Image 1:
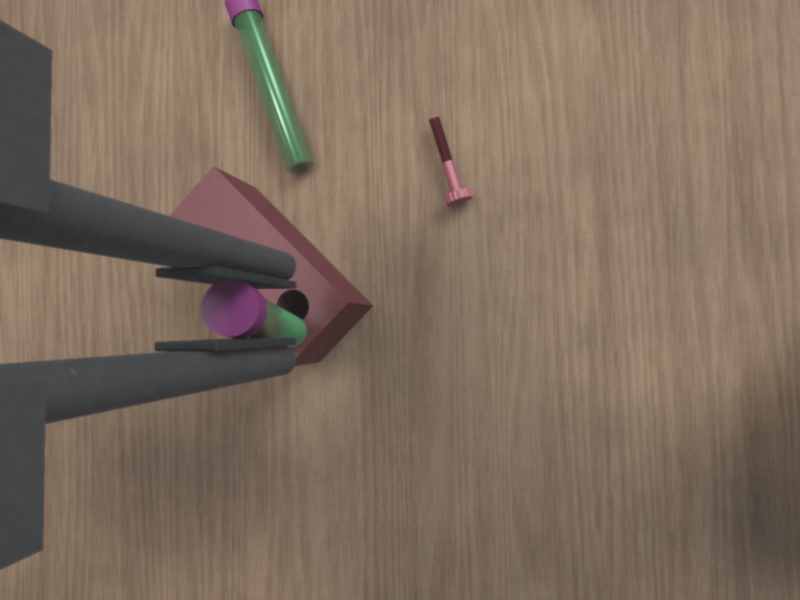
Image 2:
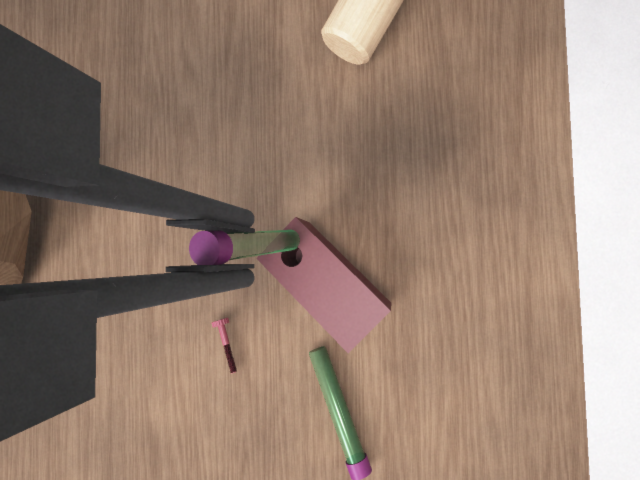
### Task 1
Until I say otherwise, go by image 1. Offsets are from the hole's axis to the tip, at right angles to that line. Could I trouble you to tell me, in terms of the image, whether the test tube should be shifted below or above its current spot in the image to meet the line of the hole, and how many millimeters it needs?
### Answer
Above, 8 mm
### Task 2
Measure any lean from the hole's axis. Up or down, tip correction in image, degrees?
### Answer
Up 5°
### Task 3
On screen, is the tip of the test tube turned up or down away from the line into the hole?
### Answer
down
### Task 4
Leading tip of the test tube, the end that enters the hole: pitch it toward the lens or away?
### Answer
Toward the lens
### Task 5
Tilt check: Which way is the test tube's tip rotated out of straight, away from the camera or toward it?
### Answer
The tip is rotated 10° away from the camera.
